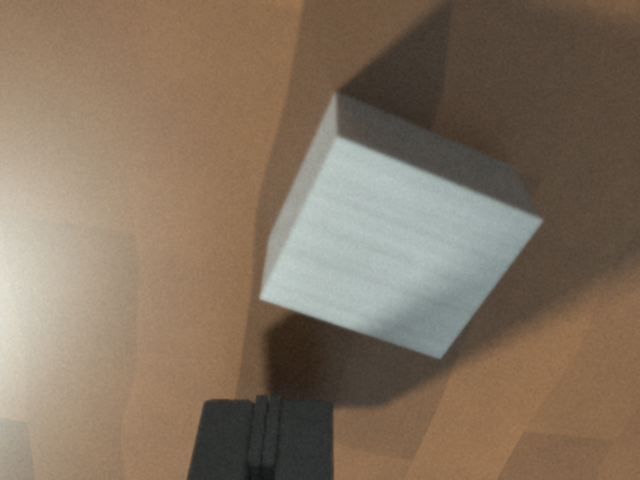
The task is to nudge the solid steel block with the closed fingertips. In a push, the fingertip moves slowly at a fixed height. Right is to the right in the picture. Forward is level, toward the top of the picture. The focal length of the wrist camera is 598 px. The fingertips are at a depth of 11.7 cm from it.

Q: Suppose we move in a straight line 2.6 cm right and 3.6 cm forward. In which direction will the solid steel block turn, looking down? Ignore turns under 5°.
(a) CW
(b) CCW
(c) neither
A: b

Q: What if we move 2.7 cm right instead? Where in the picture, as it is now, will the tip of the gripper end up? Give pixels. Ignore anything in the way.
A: (410, 433)

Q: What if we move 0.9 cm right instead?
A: (314, 432)

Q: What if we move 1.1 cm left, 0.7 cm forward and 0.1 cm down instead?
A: (213, 402)

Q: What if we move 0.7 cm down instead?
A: (273, 404)
